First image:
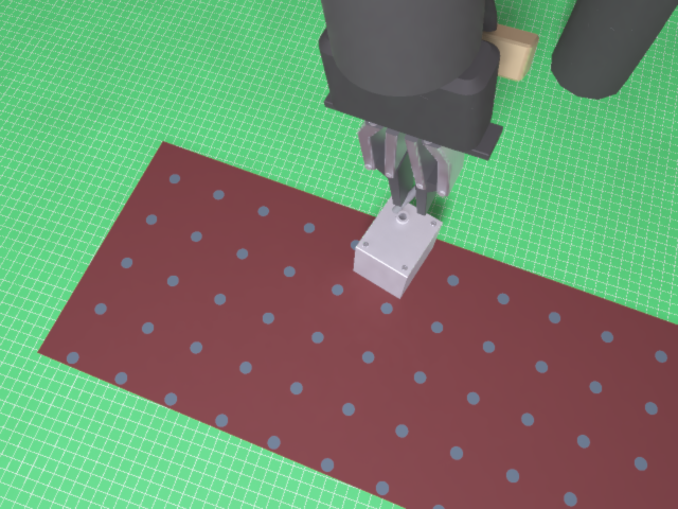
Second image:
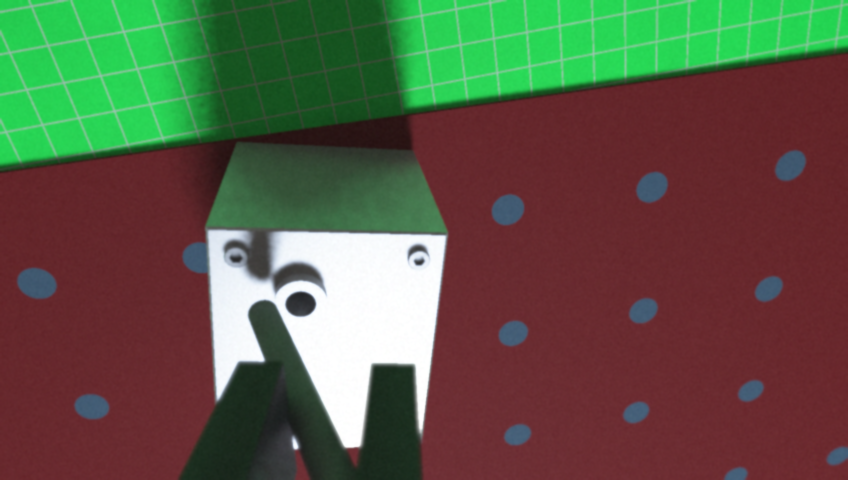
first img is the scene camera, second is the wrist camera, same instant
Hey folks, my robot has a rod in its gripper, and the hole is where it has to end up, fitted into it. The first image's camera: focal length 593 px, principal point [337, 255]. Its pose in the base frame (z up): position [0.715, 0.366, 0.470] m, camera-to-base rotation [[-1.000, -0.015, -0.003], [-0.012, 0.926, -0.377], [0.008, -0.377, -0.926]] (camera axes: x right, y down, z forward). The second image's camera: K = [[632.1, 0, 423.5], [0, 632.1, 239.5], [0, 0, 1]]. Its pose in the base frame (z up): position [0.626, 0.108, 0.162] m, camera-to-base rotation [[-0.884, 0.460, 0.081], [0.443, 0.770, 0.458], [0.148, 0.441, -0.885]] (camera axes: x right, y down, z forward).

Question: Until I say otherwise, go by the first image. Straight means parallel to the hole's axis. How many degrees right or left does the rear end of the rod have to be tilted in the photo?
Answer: 16° left.

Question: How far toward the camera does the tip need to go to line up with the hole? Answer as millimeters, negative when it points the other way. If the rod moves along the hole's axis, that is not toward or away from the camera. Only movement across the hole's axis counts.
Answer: 2.2

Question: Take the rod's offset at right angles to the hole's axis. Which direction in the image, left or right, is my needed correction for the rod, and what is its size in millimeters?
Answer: Right, 6.6 mm

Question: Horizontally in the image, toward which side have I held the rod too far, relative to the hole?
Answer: The left.

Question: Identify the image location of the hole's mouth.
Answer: [402, 216]

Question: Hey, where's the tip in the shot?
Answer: [395, 210]

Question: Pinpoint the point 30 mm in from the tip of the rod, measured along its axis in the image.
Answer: [410, 195]

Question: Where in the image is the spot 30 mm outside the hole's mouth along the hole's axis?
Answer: [407, 198]

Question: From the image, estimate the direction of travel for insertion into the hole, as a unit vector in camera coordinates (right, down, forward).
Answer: [-0.01, 0.38, 0.93]

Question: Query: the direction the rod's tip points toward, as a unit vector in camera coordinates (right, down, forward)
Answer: [-0.28, 0.29, 0.92]

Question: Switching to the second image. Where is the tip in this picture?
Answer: [262, 313]

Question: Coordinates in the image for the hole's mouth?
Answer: [300, 304]

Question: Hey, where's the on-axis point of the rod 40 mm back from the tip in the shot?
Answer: [320, 446]

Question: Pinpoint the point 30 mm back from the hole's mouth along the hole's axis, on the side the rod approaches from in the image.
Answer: [296, 408]

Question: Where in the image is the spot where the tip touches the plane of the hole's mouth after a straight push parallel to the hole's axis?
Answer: [264, 304]

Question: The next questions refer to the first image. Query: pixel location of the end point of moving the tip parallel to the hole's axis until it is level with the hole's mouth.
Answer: [395, 212]

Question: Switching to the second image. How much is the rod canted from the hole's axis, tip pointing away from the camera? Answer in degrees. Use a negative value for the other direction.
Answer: 6

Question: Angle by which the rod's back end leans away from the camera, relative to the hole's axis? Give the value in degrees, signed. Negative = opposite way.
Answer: -6

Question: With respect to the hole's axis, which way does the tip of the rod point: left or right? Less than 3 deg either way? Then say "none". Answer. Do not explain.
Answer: left
